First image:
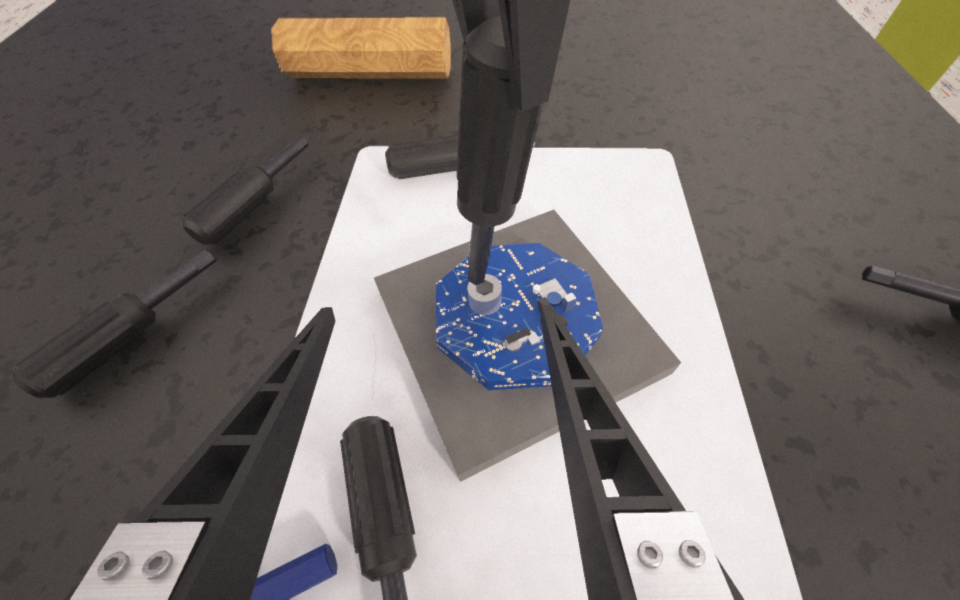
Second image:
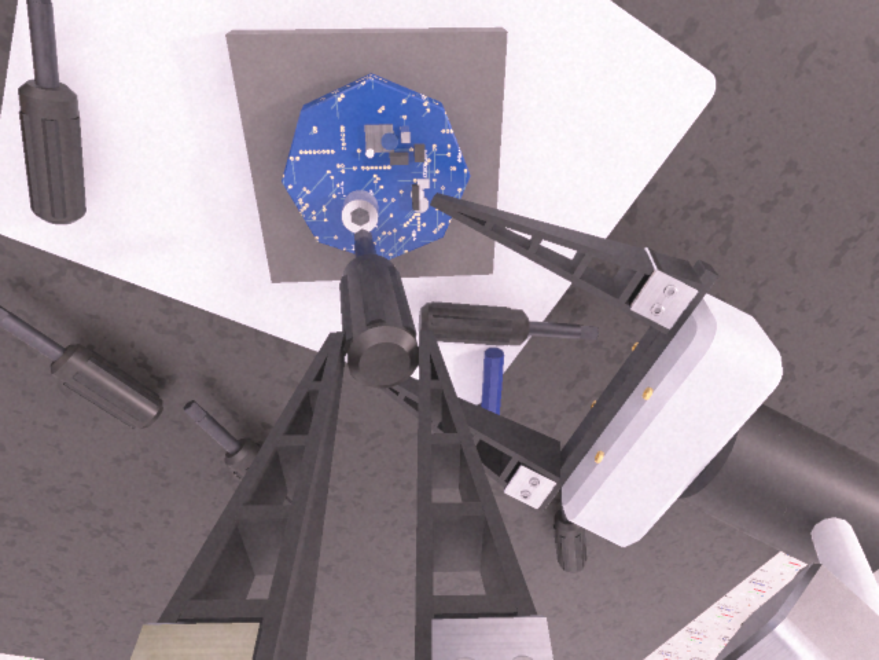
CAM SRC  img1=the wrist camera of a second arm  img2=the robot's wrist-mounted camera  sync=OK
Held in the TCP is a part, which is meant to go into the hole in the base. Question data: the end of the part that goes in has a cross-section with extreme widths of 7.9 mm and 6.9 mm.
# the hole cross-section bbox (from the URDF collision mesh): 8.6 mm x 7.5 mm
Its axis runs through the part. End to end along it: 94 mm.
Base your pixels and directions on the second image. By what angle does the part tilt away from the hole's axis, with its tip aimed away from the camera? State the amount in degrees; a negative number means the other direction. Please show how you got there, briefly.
If it were straight, the part would be seen about 26° from end-on
It's seen about 20° from end-on
Its tail end leans 26 - 20 = 6° closer to the camera, so its tip points farther from the camera
So: 6
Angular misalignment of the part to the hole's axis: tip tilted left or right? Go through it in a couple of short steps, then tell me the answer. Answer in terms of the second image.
Tip at (362, 237)
50 mm back along its center line: (372, 291)
If it were straight, that would be at (359, 304)
The difference has a component of 12.2 px right
At about 3.1 px/mm, that's 12.2 / 3.1 = 3.9 mm
Its tail end leans asin(3.9 / 50) = 4° that way, so its tip points left
So: left
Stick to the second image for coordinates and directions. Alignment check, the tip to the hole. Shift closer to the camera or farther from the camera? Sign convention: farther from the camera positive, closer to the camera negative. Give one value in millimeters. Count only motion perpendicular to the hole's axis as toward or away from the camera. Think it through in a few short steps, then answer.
The second image: tip at (362, 237), hole at (360, 217)
The first image: tip at (476, 278), hole at (484, 287)
Let g be the gap along the axis, d the offset away from the second image's camera, and s the offset to the right in the second image
s ≈ 1.7 mm
In the second image it looks 7.8 mm out along the axis: 0.4 g + 0.92 d - 0.01 s = 7.8
In the first image it looks 4.1 mm out along the axis: 0.59 g - 0.23 d - 0.78 s = 4.1
Solving: g = 10.7 mm, d = 3.8 mm
So: -3.8
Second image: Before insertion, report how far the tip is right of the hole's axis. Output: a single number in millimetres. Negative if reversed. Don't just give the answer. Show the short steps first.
Tip at (362, 237), hole at (360, 217)
Gap along the axis ≈ 10.6 mm
Pushed straight in, it lands at (363, 226)
Its miss has a component of 4.1 px right
Scale that way ≈ 2.47 px/mm
Offset = 4.1 / 2.47 = 1.7 mm
So: 1.7
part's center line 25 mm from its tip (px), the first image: (481, 237)
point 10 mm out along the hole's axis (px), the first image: (483, 273)
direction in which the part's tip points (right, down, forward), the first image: [-0.09, 0.52, 0.85]
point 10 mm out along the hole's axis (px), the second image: (359, 227)
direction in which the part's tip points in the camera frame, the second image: [-0.17, -0.48, 0.86]
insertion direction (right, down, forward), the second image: [-0.08, -0.57, 0.82]
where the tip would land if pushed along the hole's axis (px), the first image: (477, 293)
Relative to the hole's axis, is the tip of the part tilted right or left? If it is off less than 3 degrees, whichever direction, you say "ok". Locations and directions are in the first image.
left
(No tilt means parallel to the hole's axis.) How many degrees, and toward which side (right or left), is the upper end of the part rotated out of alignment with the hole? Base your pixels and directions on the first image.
7° to the right
